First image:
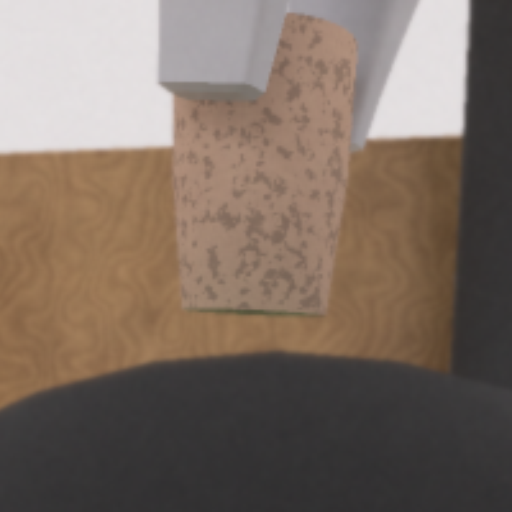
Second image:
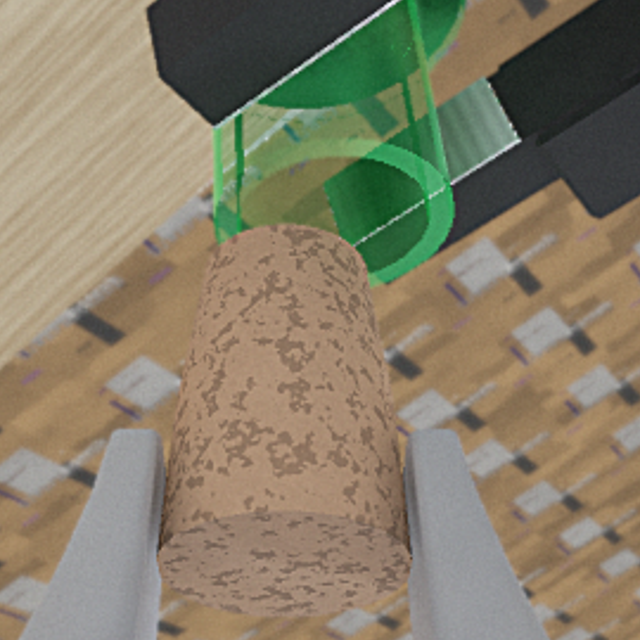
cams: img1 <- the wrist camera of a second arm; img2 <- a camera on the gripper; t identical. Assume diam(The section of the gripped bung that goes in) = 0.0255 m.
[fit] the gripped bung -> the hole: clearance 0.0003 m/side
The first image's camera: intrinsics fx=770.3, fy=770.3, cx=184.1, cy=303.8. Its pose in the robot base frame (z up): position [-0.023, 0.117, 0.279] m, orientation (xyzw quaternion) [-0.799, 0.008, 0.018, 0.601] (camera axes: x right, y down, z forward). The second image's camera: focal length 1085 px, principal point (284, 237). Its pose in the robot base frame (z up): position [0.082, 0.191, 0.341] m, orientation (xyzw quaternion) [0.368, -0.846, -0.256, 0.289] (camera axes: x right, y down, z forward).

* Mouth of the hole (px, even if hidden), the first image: (225, 378)
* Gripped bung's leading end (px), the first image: (253, 312)
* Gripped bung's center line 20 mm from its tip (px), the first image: (259, 177)
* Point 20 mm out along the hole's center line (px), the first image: (225, 235)
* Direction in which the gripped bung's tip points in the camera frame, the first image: [-0.05, 1.00, -0.04]
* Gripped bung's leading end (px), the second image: (286, 277)
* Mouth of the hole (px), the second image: (333, 222)
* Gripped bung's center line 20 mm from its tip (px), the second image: (285, 411)
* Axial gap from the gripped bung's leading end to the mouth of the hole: 9 mm
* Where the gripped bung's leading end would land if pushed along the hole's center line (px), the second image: (282, 222)
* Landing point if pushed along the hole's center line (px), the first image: (253, 375)

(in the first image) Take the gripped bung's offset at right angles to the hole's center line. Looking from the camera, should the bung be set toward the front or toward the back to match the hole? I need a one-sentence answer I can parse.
It should be set toward the front.

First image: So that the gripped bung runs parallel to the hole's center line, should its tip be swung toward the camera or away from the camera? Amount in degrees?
2° away

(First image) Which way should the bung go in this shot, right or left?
It should go left.

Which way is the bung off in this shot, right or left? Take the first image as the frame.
It's off to the right.

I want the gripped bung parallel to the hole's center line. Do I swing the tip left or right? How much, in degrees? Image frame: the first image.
3° right

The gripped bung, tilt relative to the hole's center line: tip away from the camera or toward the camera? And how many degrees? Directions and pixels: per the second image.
1° away
